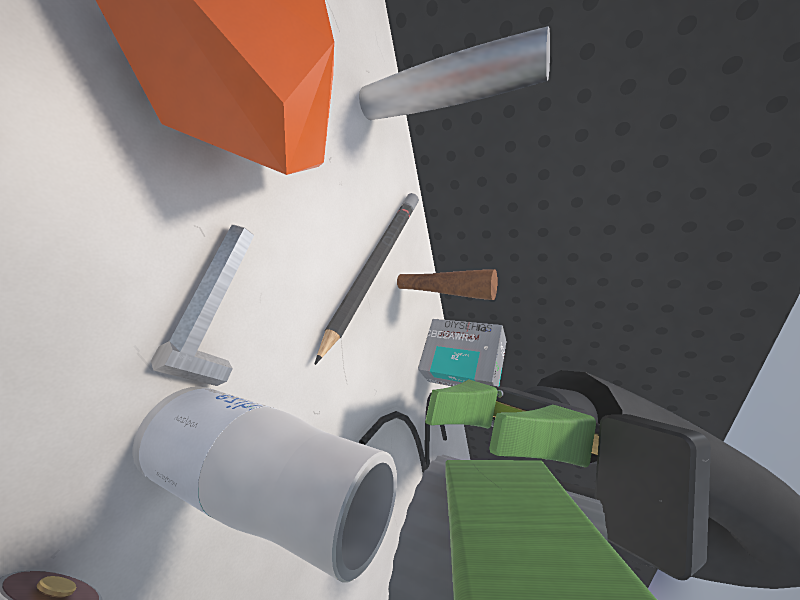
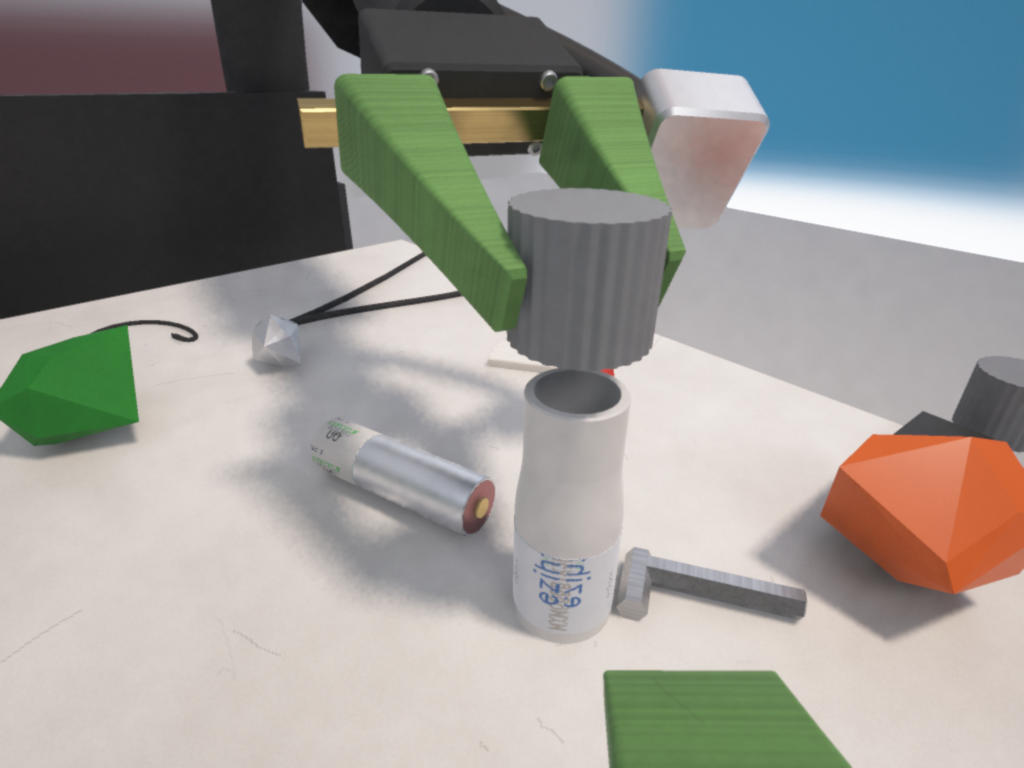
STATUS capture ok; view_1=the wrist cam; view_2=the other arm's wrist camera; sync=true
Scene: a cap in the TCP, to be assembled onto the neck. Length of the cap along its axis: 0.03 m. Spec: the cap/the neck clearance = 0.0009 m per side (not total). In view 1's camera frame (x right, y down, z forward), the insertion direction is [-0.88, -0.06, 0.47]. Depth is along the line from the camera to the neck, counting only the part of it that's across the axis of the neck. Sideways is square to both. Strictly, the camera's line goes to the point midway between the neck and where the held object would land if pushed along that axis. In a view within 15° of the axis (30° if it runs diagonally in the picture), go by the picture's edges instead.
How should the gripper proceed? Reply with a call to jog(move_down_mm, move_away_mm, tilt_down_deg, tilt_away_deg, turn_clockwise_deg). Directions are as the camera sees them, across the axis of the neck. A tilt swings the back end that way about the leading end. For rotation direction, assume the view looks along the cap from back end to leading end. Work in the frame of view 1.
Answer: jog(-0.7, 0.1, 0, 0, 0)
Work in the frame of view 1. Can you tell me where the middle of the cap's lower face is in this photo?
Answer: (426, 541)
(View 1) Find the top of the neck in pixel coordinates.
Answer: (371, 512)
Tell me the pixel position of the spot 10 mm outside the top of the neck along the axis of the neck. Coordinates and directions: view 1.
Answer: (411, 530)
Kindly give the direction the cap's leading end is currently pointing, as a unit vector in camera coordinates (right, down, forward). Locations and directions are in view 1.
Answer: [-0.88, -0.06, 0.46]
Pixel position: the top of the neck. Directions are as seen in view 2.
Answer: (577, 390)
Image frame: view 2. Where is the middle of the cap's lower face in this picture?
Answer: (578, 337)
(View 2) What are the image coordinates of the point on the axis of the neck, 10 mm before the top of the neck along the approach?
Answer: (580, 353)
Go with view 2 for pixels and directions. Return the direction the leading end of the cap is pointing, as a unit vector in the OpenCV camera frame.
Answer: [-0.02, 0.87, 0.49]
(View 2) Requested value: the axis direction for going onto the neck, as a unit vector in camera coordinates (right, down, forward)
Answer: [-0.02, 0.87, 0.48]
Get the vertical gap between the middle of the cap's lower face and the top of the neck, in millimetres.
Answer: 13.9 mm
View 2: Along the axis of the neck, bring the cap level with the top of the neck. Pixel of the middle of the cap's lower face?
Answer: (575, 389)
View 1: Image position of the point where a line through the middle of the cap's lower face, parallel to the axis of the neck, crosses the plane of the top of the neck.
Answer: (369, 516)
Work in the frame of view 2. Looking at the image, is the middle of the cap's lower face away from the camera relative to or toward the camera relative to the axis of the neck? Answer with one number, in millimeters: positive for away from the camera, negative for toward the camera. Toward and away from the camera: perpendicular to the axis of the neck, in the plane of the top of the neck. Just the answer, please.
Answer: +0.4
